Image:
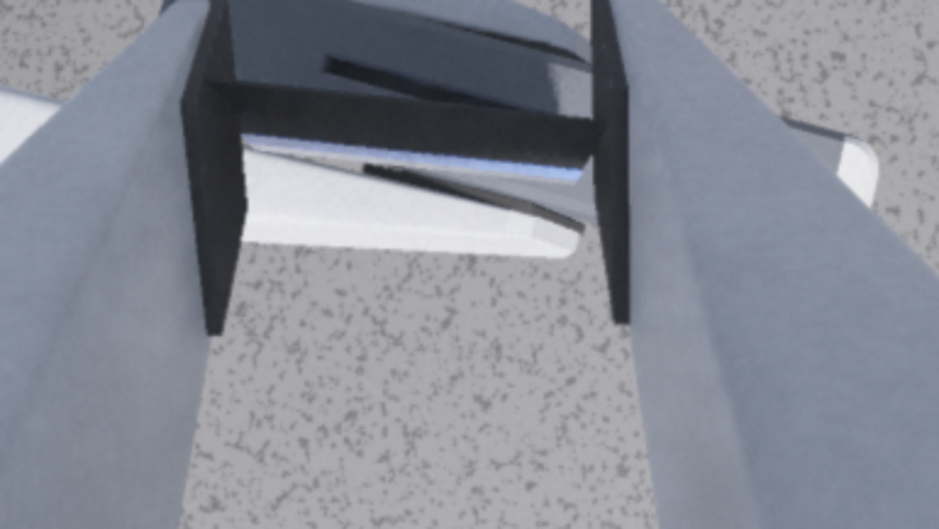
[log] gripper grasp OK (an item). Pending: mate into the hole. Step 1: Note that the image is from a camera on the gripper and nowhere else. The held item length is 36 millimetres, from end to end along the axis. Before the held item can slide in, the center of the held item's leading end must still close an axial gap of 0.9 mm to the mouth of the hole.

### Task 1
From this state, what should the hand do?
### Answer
Swing the item's tail end 3 degrees down in the image, pivoting on its leading end. Twist it 9 degrees clockwise, as seen from its tail end. Move the item 5.5 mm right and 4.6 mm up in the image. Then guide it straight in.
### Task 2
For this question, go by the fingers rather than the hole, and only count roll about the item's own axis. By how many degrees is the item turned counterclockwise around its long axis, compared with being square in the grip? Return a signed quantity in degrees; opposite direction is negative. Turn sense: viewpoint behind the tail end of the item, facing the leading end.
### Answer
-8
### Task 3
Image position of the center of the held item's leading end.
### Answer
[413, 164]
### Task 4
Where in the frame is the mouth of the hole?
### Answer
[483, 106]
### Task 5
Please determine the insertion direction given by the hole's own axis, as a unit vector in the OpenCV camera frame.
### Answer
[0.07, 0.18, 0.98]
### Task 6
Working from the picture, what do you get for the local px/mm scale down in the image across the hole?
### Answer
12.6
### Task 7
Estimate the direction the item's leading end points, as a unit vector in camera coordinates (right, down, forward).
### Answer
[0.07, 0.23, 0.97]
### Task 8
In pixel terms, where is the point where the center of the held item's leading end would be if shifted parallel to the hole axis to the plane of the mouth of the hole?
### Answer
[414, 165]
